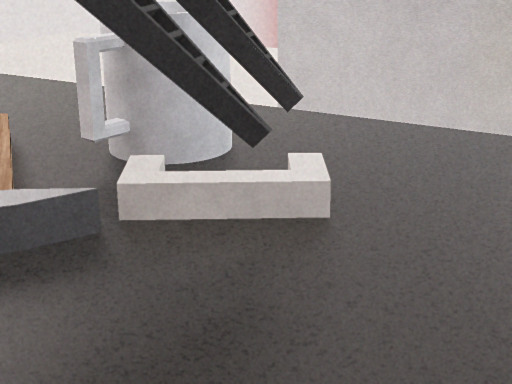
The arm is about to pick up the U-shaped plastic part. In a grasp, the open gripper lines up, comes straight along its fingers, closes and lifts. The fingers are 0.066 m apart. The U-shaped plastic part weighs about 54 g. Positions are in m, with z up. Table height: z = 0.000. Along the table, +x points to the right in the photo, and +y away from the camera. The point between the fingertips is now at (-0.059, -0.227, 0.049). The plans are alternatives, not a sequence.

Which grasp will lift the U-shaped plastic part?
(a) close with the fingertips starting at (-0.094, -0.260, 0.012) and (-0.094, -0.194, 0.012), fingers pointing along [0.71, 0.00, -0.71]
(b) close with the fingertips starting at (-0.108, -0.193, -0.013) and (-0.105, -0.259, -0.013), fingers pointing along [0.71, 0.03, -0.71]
(a)

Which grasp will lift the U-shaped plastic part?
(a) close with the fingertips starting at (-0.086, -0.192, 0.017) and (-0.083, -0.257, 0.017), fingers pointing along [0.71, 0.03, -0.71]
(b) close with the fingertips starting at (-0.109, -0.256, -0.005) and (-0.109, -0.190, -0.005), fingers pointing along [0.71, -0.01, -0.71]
(a)

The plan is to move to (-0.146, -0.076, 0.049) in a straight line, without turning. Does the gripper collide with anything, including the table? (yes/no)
yes

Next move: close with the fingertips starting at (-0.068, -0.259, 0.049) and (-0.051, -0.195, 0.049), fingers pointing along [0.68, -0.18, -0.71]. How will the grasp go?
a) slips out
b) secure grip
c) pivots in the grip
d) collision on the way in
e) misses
e

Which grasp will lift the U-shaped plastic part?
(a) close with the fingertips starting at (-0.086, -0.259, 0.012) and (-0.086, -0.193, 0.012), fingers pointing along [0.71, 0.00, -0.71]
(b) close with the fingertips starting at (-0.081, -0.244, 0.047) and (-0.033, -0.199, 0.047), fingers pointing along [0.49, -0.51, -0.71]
(a)
